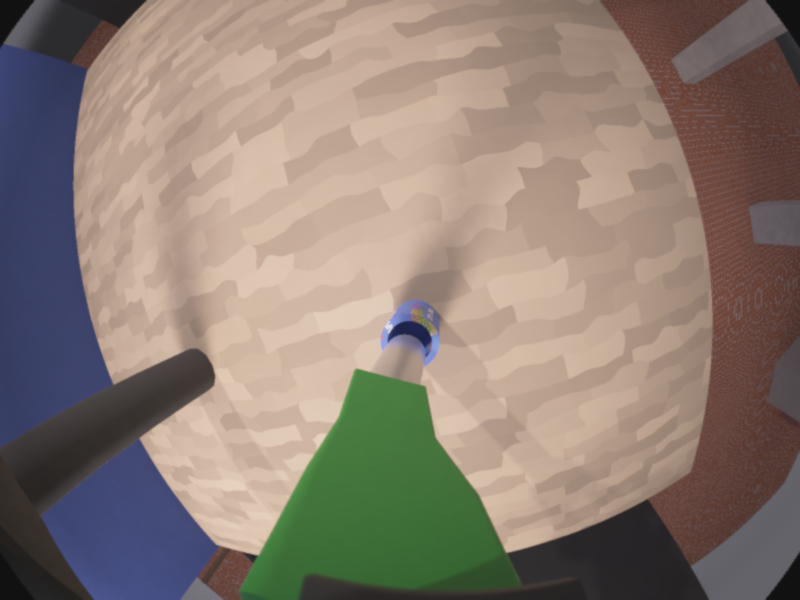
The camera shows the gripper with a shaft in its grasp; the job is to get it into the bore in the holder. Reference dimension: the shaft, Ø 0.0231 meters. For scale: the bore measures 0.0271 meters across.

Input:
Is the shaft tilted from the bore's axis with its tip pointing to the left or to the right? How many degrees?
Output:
1 degree right
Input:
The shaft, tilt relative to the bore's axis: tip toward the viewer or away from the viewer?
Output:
Away
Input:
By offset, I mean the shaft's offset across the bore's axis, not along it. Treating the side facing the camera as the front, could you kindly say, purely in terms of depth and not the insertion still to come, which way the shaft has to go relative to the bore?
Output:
Toward the front
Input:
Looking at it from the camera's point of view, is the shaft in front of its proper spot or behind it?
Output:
behind
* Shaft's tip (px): [405, 354]
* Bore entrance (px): [409, 342]
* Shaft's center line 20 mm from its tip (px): [400, 366]
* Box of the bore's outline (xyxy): [387, 320, 432, 363]
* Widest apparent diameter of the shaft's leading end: 41 px
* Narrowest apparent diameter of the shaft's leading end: 38 px
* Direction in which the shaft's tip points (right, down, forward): [0.13, -0.12, 0.98]
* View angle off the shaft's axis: 19 degrees
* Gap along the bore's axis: 12 mm
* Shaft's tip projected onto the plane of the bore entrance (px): [407, 347]
